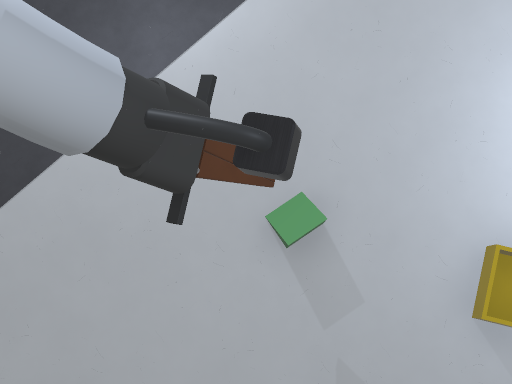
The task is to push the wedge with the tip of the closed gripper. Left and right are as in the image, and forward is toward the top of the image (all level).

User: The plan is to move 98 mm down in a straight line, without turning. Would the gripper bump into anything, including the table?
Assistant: Yes.
